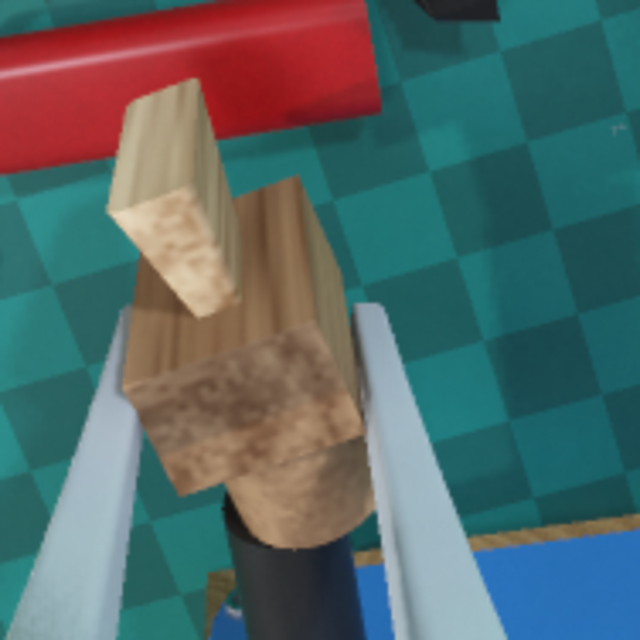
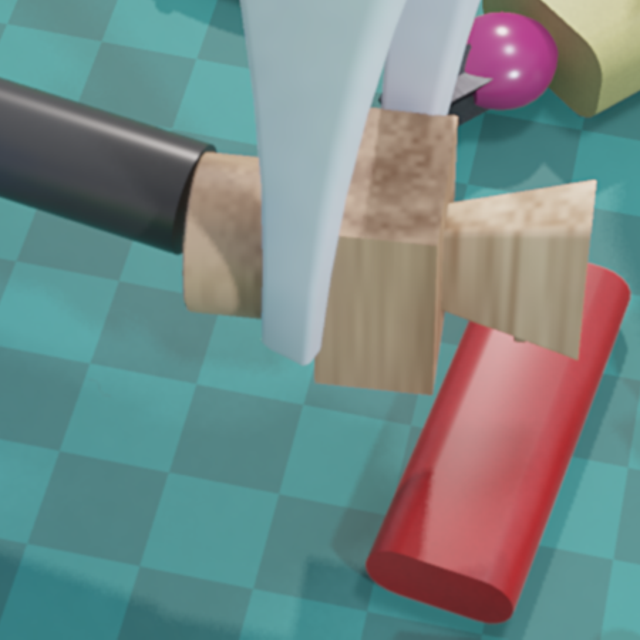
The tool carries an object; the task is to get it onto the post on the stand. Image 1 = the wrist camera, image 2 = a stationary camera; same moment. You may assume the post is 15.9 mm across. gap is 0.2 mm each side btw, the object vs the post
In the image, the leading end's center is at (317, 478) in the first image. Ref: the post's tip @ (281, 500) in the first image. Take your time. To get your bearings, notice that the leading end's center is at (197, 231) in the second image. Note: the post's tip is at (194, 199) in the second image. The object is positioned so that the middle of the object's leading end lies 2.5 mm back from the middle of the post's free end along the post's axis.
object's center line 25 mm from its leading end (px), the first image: (245, 325)
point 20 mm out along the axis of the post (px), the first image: (257, 367)
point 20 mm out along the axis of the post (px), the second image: (331, 244)
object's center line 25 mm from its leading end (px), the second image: (381, 250)
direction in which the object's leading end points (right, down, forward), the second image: [-0.99, -0.10, 0.06]
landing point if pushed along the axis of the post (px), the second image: (179, 226)
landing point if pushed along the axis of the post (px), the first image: (320, 494)

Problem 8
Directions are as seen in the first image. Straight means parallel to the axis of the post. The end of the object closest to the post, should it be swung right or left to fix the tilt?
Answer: It should be swung left.

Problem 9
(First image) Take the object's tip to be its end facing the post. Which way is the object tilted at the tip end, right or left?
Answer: Right

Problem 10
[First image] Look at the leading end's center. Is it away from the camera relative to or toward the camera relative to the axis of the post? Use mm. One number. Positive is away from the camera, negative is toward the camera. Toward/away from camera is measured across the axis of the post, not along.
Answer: -0.4

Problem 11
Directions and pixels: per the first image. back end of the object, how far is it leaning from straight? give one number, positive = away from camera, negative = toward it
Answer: -2°

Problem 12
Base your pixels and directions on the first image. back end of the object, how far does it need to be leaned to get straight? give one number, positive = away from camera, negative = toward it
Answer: +2°

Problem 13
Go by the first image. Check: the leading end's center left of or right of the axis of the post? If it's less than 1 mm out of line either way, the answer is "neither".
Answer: right

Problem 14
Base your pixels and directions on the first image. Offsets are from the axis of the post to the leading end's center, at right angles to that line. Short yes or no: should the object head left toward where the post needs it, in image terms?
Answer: Yes

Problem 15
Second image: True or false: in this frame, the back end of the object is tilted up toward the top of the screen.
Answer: True

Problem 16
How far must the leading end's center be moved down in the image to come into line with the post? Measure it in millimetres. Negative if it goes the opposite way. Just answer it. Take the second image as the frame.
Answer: -4.0
